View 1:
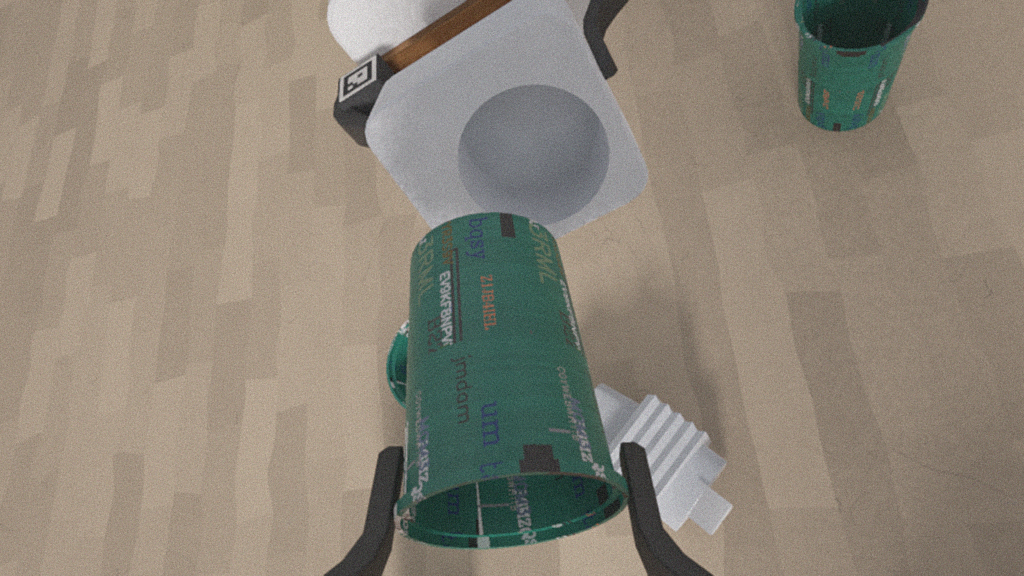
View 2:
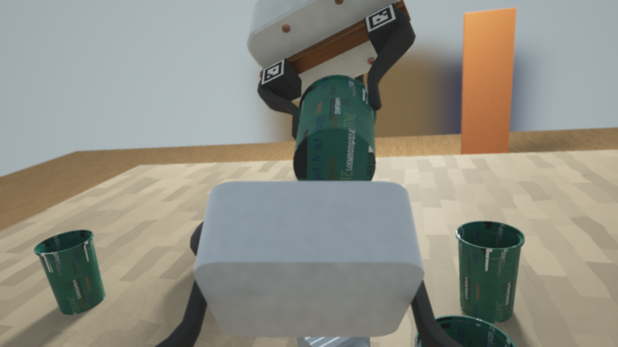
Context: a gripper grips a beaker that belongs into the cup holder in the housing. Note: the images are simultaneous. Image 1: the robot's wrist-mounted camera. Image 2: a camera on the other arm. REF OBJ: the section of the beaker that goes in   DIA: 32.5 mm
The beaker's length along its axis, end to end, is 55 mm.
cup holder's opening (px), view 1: (533,160)
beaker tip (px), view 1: (485,263)
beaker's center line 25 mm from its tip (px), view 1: (496,363)
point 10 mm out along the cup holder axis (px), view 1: (535,177)
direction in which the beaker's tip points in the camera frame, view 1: [-0.11, -0.80, 0.58]
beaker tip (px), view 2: (334,165)
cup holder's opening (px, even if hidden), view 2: (294,236)
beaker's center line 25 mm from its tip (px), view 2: (335,138)
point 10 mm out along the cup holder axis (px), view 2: (295,212)
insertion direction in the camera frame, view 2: [0.00, 0.77, -0.64]
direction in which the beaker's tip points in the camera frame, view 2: [-0.08, 0.51, -0.86]
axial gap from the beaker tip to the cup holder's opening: 33.3 mm
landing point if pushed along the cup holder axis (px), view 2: (338,240)
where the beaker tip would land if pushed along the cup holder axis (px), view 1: (488,193)
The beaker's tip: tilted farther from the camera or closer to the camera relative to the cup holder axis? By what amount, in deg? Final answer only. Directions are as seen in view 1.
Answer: 19° closer
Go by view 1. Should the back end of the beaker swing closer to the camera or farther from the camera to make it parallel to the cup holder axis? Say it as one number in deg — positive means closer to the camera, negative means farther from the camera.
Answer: 19
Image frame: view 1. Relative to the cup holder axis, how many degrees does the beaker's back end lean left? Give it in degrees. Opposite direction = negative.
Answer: -5
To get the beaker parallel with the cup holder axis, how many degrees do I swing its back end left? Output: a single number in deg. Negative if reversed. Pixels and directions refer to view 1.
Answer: 5
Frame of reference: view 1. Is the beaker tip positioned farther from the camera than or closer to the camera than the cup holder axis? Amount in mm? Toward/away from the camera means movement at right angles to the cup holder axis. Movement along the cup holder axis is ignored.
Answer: 9.0 mm farther
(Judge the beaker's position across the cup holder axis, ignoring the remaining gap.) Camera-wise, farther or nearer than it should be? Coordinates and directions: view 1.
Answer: Farther
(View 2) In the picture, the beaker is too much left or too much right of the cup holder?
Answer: Too much right
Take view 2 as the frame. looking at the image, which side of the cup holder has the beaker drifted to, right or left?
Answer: right
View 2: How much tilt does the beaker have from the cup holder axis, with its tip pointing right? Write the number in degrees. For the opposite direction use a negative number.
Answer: -4
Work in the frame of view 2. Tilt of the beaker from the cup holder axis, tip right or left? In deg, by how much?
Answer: 4° left
